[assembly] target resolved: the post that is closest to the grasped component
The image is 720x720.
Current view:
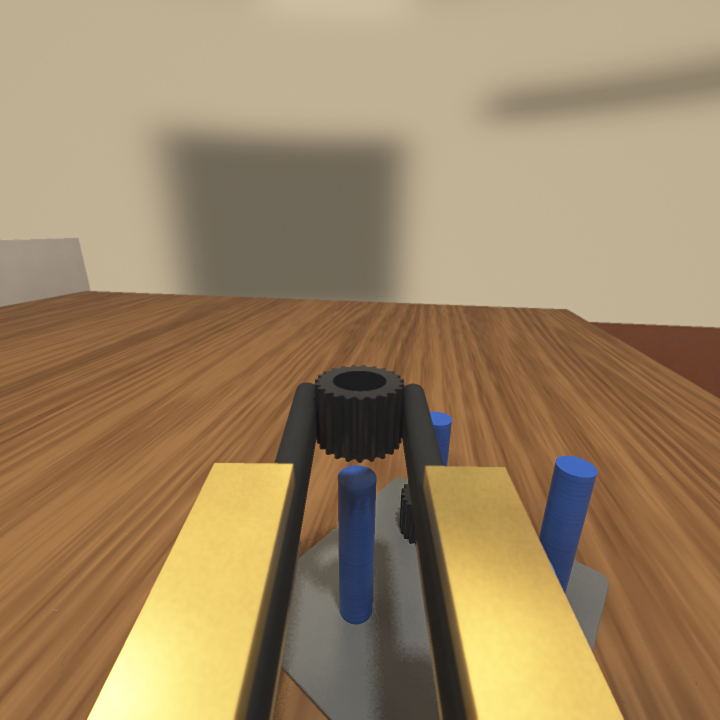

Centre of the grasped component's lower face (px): (359, 438)
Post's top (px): (357, 476)
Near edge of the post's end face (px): (356, 489)
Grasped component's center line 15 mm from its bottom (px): (359, 398)
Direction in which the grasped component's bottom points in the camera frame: [-0.01, 0.94, 0.34]
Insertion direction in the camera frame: [-0.01, 0.94, 0.34]
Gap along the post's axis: 15.3 mm
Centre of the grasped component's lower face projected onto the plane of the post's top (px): (358, 475)
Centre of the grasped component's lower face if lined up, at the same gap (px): (357, 439)
